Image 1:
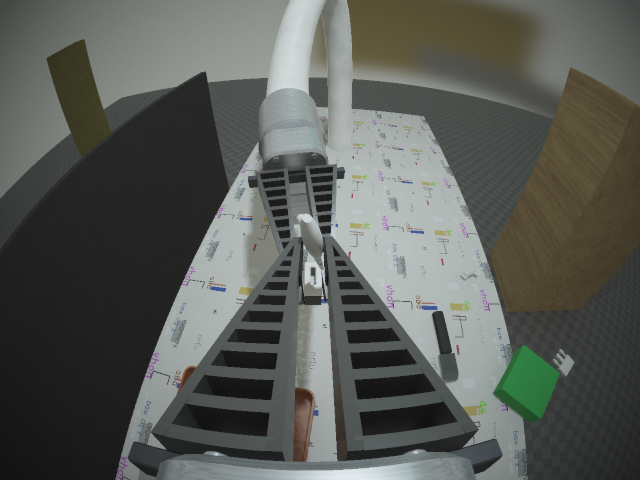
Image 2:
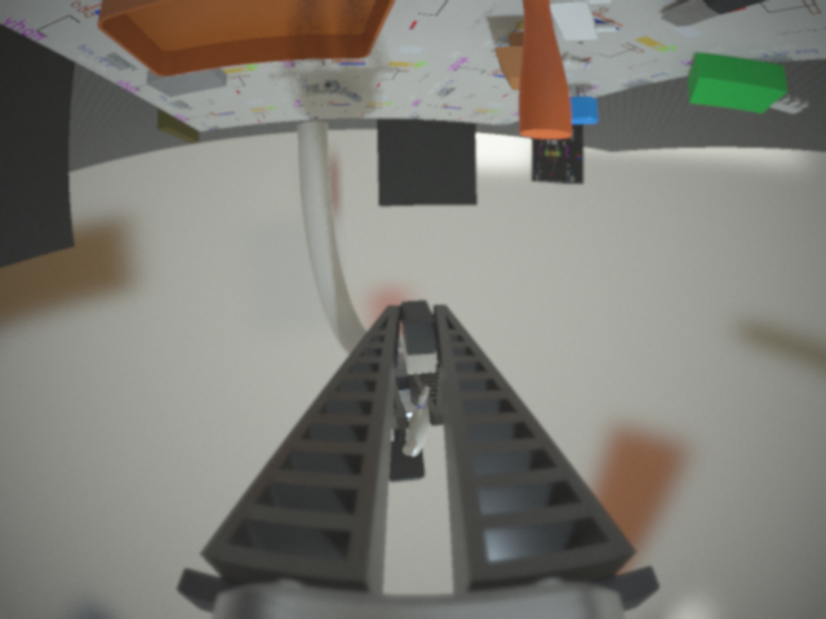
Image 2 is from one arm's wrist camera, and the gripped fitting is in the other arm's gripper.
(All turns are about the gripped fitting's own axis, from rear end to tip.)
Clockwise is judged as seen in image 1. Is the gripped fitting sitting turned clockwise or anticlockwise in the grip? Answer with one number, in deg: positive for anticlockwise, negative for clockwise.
+24
